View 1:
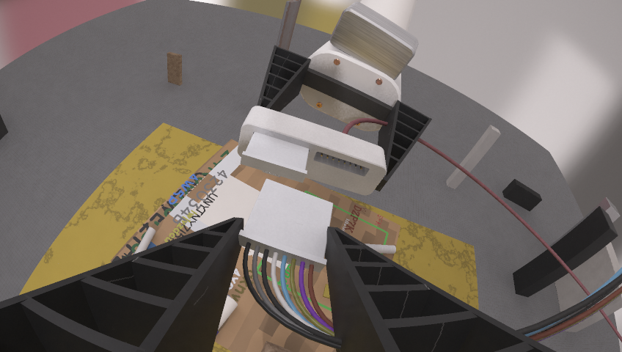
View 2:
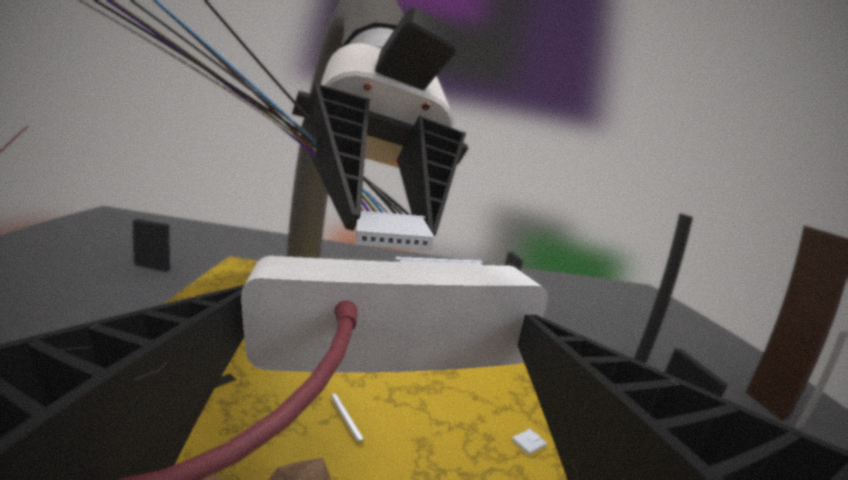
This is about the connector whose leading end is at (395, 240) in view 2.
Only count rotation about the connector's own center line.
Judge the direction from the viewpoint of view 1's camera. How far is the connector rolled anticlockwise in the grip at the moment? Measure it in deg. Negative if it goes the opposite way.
-11.3
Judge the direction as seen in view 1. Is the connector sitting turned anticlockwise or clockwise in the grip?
Clockwise
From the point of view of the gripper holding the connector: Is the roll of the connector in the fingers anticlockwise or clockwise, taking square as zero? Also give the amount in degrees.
Clockwise, 11.3°
